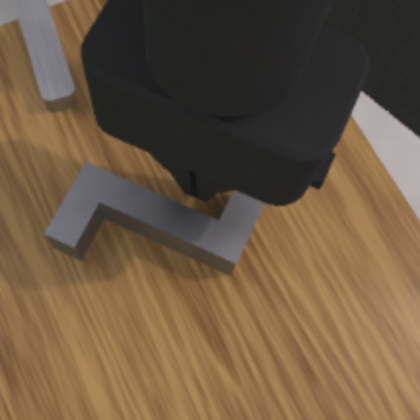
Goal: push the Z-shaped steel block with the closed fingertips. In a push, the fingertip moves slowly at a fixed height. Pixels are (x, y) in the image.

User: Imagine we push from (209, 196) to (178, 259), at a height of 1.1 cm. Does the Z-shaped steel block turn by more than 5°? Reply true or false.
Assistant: true

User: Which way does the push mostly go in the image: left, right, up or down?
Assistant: down
